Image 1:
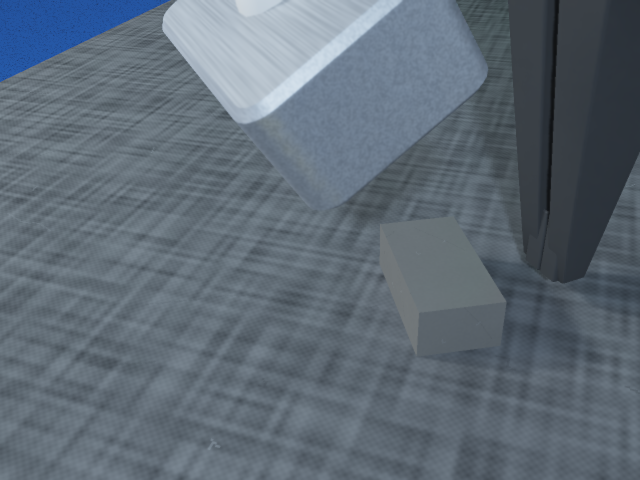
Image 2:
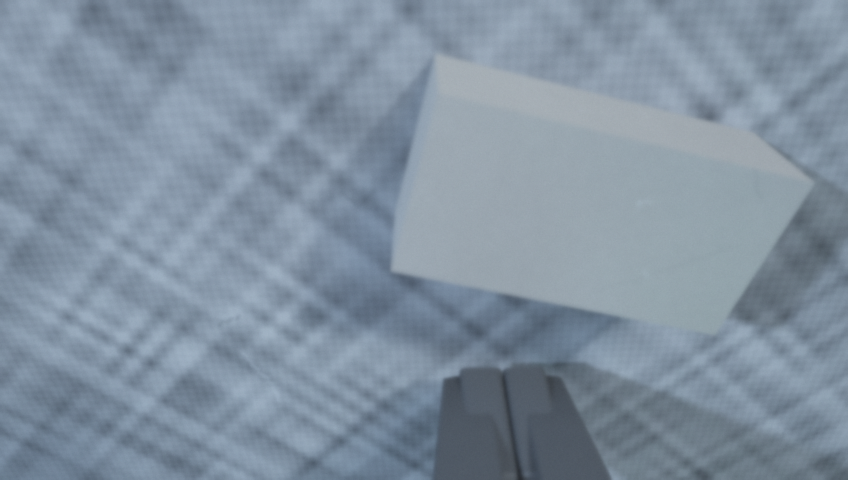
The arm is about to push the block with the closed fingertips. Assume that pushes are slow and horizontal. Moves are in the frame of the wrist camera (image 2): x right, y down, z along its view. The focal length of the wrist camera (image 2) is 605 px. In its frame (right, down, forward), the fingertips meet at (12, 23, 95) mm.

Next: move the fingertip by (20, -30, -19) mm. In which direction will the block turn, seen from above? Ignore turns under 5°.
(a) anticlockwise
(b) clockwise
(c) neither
a

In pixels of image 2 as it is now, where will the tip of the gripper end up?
(674, 187)
